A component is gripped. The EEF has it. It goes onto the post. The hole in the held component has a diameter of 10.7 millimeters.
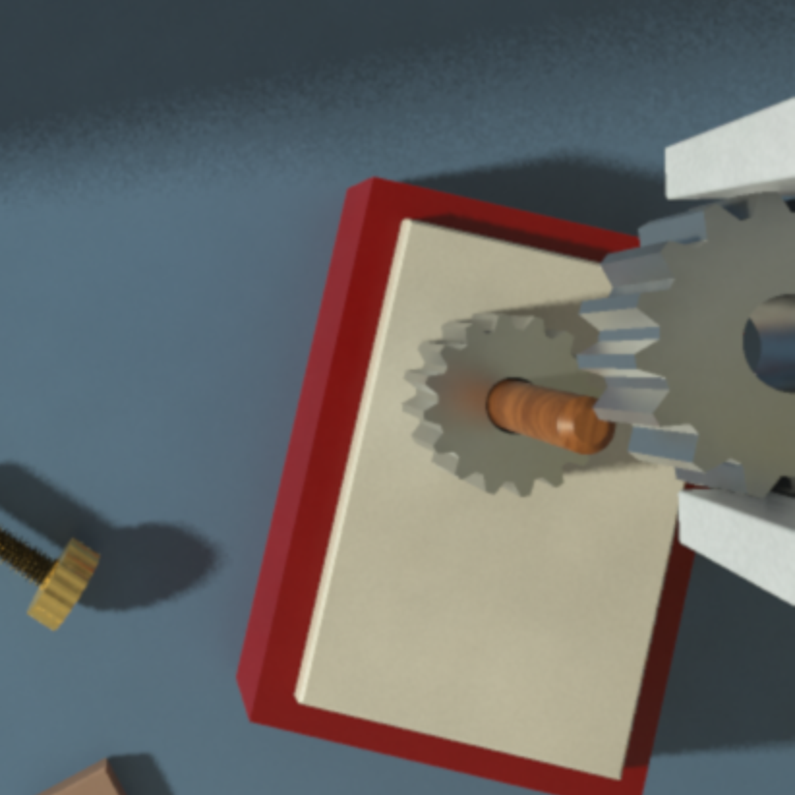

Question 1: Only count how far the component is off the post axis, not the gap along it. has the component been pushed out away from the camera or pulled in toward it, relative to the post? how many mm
pulled in toward the camera, 3.4 mm

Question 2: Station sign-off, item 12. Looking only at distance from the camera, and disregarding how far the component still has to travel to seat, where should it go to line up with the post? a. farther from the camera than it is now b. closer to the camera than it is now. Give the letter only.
a

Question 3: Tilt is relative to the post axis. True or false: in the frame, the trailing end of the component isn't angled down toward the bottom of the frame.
True

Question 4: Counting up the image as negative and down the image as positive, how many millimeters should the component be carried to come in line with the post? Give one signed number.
+13.9 mm

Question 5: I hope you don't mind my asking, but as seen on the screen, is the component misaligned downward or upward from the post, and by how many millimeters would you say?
Upward, 13.9 mm

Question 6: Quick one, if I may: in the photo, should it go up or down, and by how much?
Down, 13.9 mm
